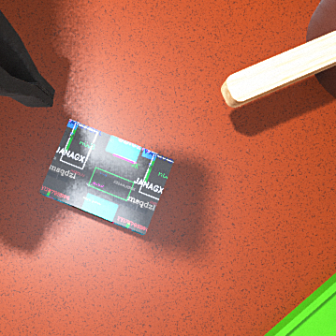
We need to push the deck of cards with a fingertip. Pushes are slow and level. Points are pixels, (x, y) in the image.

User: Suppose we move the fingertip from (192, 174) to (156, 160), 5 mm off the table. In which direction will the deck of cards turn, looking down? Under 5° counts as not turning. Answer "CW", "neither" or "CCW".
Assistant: CCW
